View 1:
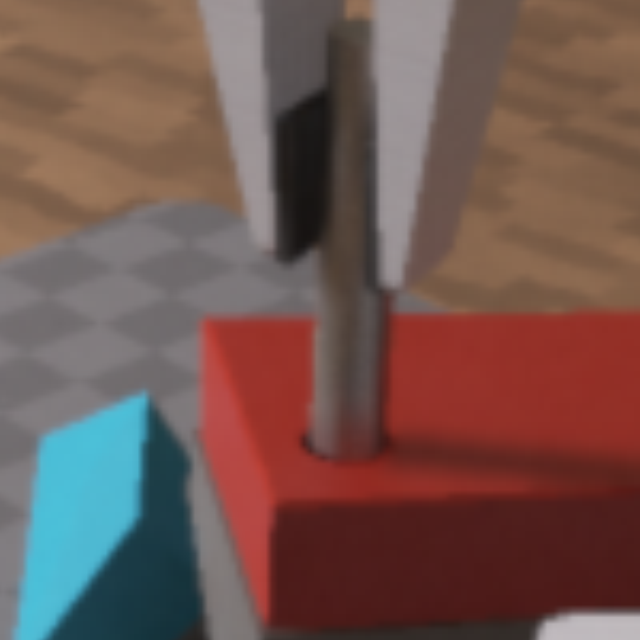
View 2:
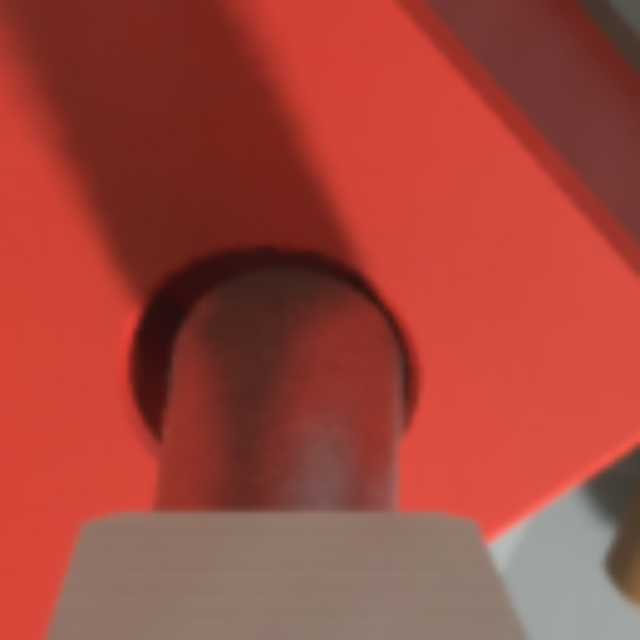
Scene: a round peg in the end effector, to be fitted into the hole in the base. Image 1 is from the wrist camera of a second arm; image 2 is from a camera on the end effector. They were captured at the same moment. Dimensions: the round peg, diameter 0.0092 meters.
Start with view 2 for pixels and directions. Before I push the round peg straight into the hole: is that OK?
Yes. It's lined up and straight, so guide it straight in.
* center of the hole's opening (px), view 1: (348, 441)
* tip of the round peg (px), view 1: (348, 443)
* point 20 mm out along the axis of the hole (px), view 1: (356, 291)
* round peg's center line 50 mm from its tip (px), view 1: (368, 47)
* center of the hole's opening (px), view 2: (268, 377)
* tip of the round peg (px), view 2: (287, 369)
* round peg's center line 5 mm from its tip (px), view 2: (282, 434)
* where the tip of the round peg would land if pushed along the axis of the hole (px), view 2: (287, 367)
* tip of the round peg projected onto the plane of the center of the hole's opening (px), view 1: (348, 444)

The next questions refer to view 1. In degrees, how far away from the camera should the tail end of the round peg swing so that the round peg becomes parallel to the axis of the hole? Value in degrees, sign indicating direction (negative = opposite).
0.0
